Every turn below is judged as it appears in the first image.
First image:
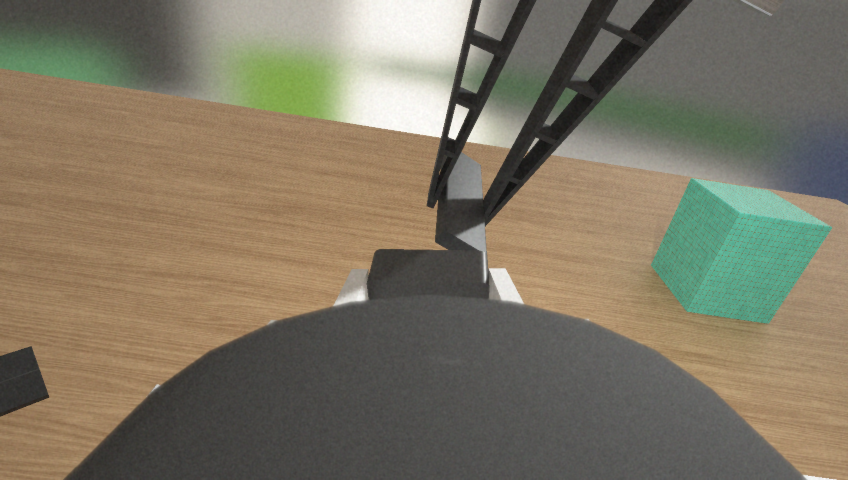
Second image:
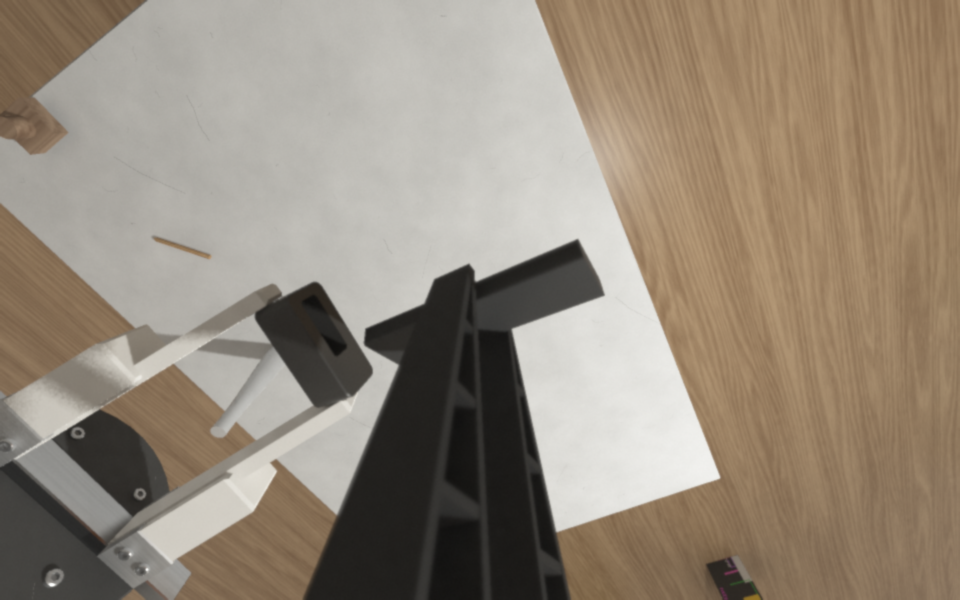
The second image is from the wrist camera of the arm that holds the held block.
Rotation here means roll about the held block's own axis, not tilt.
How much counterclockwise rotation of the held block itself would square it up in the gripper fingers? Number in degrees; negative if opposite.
+13
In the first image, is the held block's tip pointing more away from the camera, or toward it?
Toward
